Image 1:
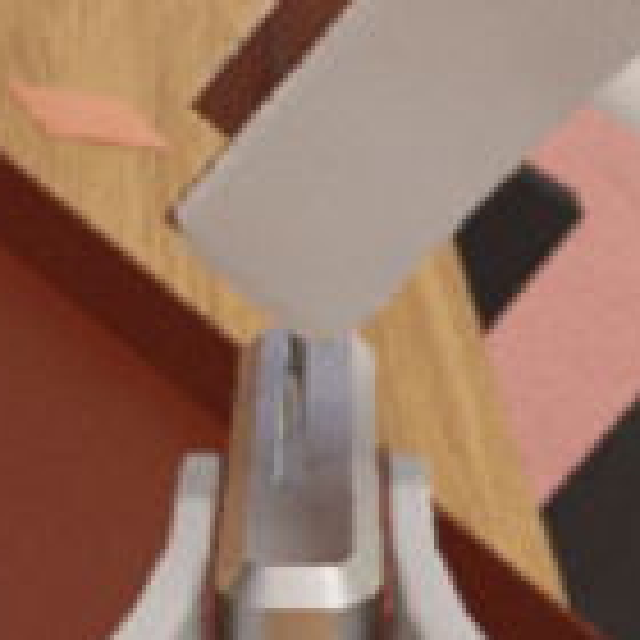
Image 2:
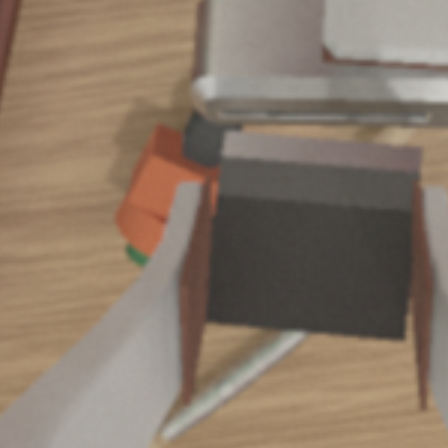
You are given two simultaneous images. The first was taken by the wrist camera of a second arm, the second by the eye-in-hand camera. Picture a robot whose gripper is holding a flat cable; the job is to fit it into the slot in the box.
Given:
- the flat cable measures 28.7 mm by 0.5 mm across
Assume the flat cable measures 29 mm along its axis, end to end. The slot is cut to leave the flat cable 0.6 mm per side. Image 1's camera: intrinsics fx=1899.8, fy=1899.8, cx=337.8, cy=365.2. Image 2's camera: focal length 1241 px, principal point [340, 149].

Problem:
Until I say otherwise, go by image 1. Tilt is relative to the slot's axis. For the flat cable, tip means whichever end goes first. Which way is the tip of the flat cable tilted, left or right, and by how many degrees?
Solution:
Right, 2 degrees
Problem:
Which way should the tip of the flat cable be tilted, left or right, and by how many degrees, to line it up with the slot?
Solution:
Left, 2 degrees
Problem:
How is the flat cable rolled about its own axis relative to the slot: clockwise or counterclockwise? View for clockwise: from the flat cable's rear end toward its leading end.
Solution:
counterclockwise
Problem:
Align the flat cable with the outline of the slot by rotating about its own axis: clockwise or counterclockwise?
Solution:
clockwise
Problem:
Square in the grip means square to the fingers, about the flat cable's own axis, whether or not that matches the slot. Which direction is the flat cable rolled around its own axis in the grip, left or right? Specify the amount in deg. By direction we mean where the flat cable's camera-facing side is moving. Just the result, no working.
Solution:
3° right
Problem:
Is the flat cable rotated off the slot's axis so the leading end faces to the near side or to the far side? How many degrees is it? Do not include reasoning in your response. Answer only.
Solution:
5° to the near side
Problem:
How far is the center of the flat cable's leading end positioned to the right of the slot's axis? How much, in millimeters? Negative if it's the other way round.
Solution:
-0.2
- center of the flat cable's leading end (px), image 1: [291, 364]
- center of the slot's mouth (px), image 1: [293, 401]
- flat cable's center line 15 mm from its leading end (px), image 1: [284, 200]
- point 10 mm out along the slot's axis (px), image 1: [292, 299]
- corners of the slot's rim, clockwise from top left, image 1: [288, 333], [306, 333], [300, 482], [279, 482]
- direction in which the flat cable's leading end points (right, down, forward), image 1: [0.03, 0.94, 0.34]
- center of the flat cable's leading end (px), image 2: [324, 139]
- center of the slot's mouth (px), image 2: [324, 115]
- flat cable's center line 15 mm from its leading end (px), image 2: [312, 236]
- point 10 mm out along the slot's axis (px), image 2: [323, 178]
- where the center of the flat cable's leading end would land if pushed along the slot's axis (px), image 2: [324, 116]
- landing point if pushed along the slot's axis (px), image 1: [292, 402]
